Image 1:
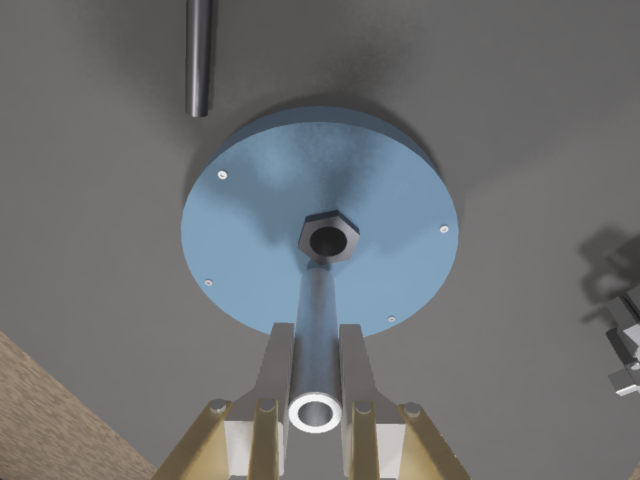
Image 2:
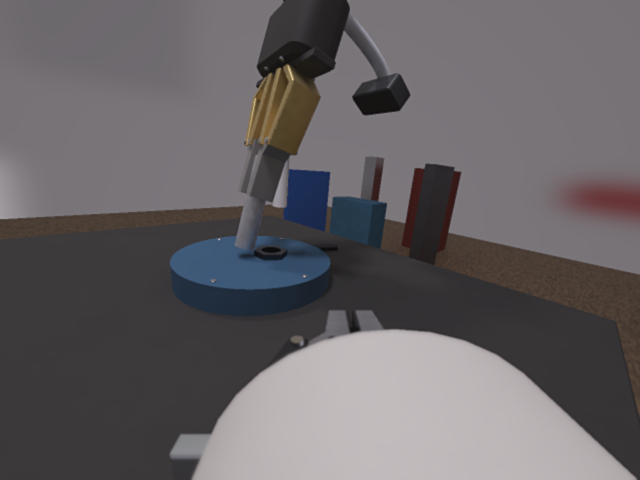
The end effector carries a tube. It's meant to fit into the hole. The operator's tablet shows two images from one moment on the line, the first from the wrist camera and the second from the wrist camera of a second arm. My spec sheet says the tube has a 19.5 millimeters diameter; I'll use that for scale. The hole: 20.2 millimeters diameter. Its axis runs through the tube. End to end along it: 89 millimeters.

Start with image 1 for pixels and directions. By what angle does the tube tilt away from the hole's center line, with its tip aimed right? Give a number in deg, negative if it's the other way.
-0.5
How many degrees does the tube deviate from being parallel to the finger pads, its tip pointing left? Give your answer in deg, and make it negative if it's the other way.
0.2
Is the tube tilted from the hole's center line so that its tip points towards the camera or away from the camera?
Away
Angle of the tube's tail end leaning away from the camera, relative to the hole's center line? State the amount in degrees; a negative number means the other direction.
-12.5
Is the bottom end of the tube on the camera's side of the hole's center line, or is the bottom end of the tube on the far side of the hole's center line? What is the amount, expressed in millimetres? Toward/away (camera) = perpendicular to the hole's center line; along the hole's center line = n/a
Far side, 26 mm
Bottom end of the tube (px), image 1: (317, 282)
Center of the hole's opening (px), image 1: (328, 242)
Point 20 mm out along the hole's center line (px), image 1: (328, 266)
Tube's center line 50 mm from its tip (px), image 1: (316, 340)
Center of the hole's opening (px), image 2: (271, 249)
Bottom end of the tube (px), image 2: (244, 246)
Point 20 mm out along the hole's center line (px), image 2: (271, 231)
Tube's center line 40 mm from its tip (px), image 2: (253, 208)
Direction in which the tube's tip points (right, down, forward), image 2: [-0.27, 0.95, 0.15]
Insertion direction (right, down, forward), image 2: [-0.08, 0.96, 0.27]
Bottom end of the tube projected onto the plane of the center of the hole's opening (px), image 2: (244, 250)
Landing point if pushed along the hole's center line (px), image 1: (317, 278)
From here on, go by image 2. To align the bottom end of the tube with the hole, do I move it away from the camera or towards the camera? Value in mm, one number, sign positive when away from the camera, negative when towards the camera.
4
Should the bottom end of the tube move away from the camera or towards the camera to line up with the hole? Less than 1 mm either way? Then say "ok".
Away
